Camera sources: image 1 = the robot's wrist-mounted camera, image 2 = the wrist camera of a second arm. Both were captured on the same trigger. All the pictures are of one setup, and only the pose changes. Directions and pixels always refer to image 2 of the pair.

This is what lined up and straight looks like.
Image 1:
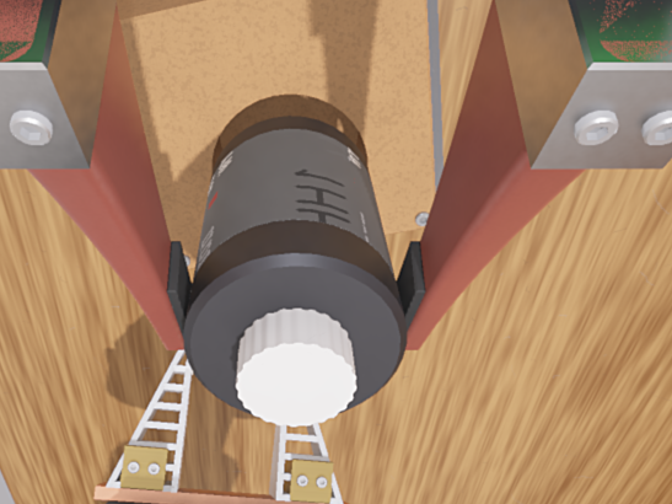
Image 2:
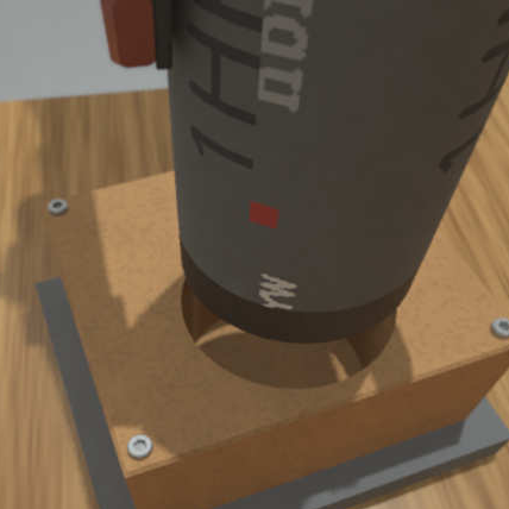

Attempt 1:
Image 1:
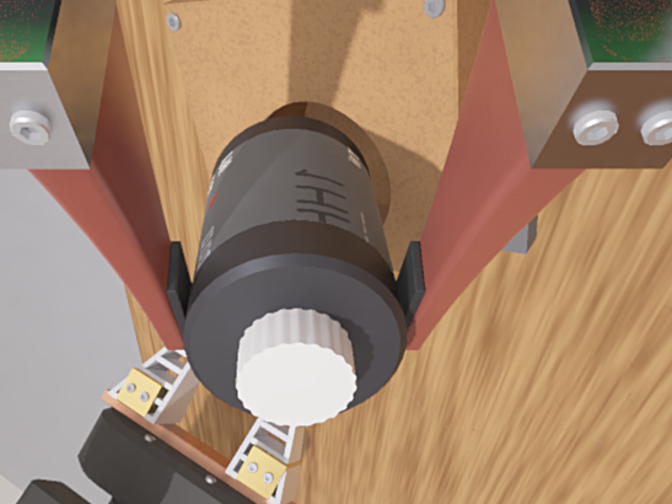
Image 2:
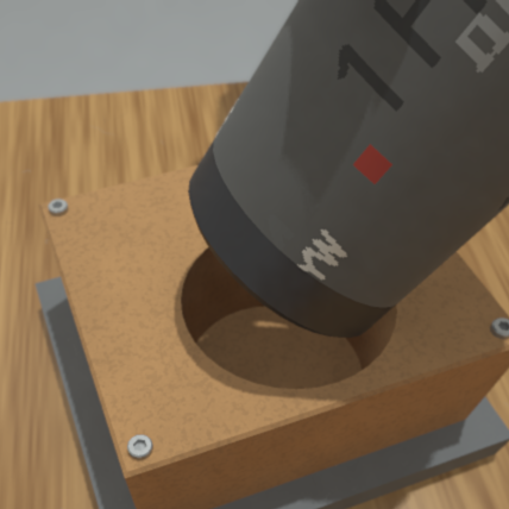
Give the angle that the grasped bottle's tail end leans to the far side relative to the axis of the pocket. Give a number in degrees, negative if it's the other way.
16.5
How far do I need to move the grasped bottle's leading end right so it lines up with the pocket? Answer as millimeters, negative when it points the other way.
3.3
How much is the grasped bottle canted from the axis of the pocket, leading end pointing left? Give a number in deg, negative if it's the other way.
30.1
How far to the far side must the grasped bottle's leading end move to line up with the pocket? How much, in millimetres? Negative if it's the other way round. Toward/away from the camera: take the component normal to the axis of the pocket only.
-0.7
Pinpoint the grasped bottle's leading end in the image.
(282, 253)
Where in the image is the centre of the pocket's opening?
(288, 298)

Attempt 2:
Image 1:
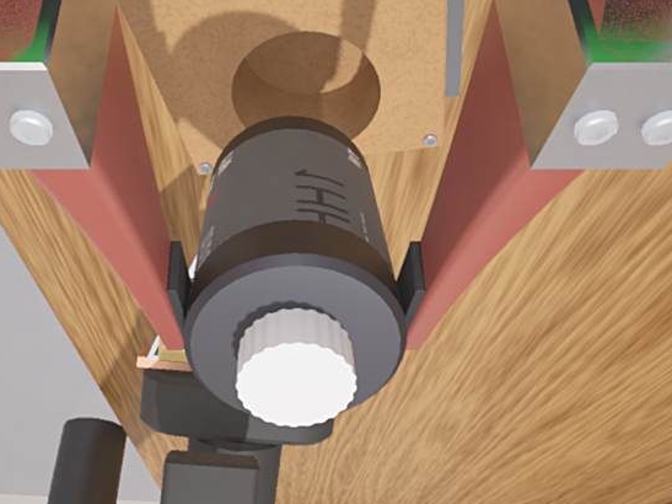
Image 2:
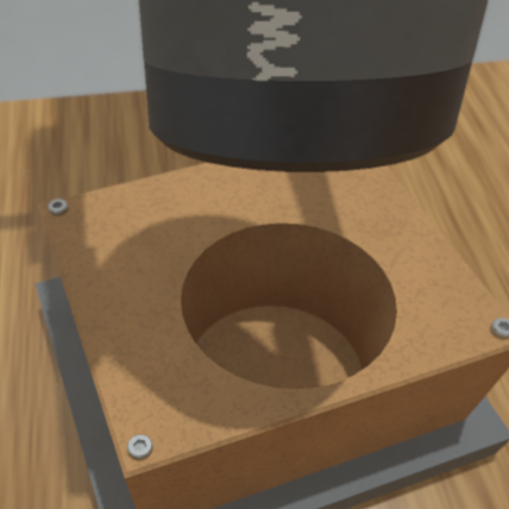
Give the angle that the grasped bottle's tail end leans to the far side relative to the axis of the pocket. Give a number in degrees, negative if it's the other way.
20.3
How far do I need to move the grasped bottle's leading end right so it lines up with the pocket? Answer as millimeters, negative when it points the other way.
3.9
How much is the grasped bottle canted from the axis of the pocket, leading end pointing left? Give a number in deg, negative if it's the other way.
-4.1
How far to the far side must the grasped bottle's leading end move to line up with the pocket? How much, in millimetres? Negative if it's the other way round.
1.5
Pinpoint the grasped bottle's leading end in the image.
(296, 131)
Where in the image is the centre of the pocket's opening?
(288, 298)

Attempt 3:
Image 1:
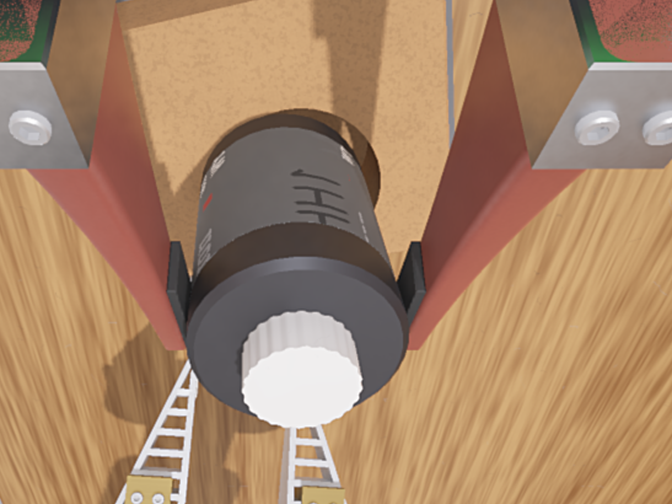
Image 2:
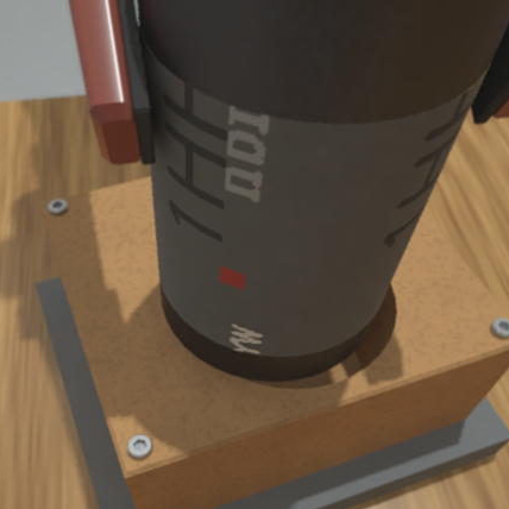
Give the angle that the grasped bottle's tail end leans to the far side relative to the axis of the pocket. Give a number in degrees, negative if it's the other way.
0.0
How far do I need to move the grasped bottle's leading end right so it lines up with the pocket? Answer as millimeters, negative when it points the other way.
5.7
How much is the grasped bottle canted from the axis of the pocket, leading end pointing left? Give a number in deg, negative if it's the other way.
1.8
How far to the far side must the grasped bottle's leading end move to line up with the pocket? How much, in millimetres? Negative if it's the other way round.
1.6
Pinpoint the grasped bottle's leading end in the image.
(266, 297)
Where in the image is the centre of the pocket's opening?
(288, 298)
